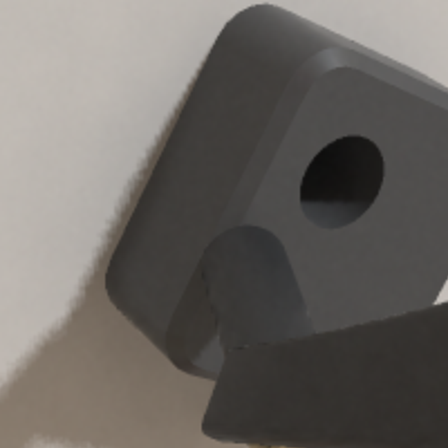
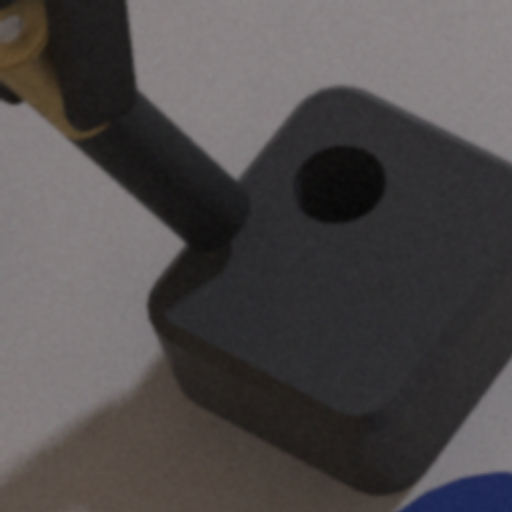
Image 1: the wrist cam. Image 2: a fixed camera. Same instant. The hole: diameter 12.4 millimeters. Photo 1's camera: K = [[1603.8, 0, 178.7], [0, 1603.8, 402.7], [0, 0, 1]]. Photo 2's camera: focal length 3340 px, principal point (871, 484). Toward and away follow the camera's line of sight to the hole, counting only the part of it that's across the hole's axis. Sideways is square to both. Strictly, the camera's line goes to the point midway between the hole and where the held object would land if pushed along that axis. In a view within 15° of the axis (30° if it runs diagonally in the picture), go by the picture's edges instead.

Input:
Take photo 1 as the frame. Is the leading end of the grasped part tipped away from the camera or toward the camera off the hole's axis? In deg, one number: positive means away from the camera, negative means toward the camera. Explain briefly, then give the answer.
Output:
Leading end at (243, 262)
10 mm back along its center line: (256, 303)
If it were straight, that would be at (286, 299)
The difference has a component of 17.1 px toward the camera
At about 6.37 px/mm, that's 17.1 / 6.37 = 2.7 mm
Its tail end leans asin(2.7 / 10) = 16° that way, so its leading end points away from the camera
Answer: 16
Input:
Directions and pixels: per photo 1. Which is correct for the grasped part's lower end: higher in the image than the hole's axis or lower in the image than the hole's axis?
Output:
lower
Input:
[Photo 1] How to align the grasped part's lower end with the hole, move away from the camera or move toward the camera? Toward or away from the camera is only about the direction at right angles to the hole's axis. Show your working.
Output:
Photo 1: leading end at (243, 262), hole at (342, 182)
Photo 2: leading end at (217, 218), hole at (339, 184)
Let g be the gap along the axis, d the offset away from photo 1's camera, and s the offset downward in photo 1
s ≈ 14.9 mm
In photo 1 it looks -4.2 mm out along the axis: 0.67 g + 0.74 d - 0.04 s = -4.2
In photo 2 it looks 0.3 mm out along the axis: 0.57 g - 0.73 d - 0.37 s = 0.3
Solving: g = 1.8 mm, d = -6.5 mm
Answer: away
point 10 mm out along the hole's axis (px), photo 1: (388, 215)
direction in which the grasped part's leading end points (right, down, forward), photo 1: [-0.12, -0.54, 0.83]
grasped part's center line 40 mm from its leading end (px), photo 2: (34, 52)
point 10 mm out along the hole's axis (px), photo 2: (325, 142)
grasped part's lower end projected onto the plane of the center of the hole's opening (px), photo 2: (220, 225)
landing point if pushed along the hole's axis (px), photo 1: (235, 256)
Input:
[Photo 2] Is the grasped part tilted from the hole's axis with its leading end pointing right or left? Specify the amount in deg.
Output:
right, 20°
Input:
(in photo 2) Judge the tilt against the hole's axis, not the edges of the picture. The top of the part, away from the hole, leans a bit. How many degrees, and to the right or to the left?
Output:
20° to the left
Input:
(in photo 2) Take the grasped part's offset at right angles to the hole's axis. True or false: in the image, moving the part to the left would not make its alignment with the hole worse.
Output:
False
